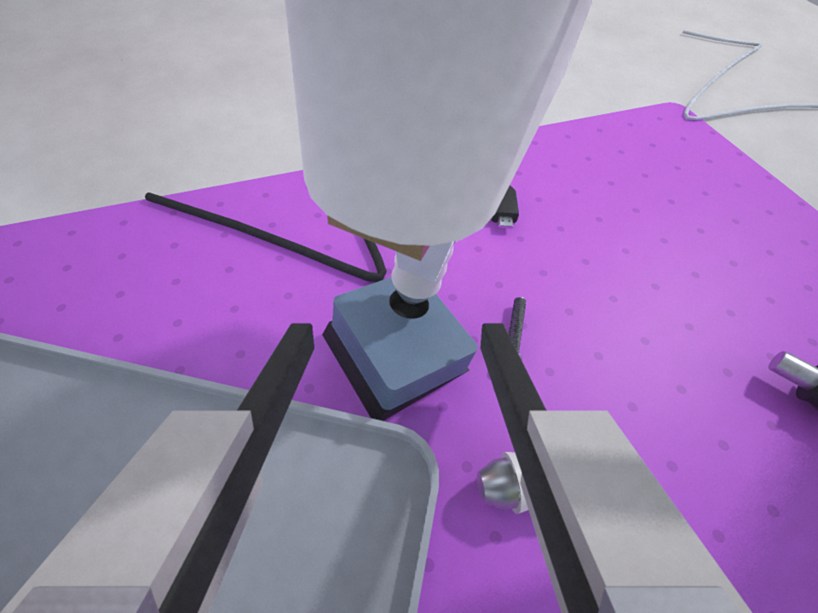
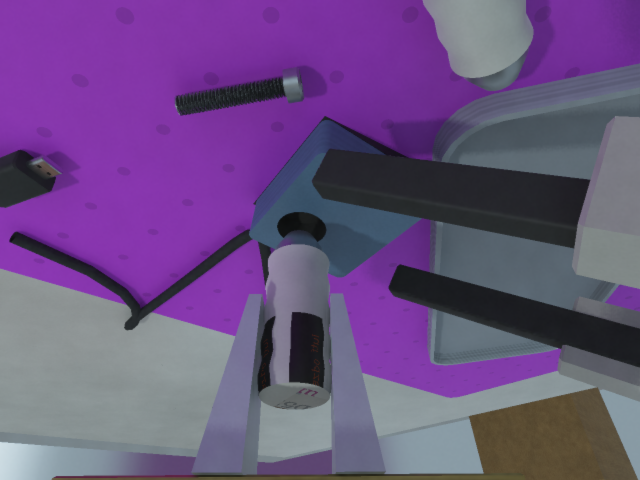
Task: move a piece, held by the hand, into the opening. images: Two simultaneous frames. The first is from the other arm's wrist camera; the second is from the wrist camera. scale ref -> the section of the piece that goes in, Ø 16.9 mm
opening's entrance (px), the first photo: (409, 302)
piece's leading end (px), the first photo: (412, 294)
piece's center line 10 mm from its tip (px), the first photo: (416, 279)
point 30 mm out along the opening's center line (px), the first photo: (423, 252)
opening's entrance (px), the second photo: (301, 229)
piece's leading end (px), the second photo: (299, 239)
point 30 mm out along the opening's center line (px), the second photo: (292, 300)
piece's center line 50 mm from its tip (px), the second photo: (295, 377)
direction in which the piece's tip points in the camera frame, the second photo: [-0.01, -0.75, 0.66]
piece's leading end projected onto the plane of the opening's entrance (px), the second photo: (300, 228)
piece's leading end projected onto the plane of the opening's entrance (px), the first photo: (410, 302)
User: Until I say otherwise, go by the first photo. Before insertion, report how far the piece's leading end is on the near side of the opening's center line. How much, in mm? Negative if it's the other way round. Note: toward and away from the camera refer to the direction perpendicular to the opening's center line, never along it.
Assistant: -0.2
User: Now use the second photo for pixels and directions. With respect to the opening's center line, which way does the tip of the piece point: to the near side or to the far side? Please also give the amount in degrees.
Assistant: far side, 1°
